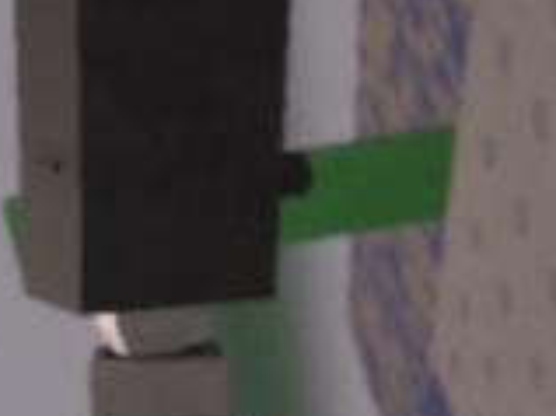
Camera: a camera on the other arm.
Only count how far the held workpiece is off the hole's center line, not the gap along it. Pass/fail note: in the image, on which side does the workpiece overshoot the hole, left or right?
Left
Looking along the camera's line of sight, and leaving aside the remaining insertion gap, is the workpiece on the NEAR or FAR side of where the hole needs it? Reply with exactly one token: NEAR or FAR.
NEAR
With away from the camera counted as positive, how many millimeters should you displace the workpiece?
4 mm
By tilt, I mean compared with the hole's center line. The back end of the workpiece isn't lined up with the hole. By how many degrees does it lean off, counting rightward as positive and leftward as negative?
+3°
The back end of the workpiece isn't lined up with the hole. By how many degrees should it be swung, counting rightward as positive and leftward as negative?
-3°
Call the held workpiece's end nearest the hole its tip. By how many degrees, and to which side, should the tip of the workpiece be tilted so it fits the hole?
3° to the right
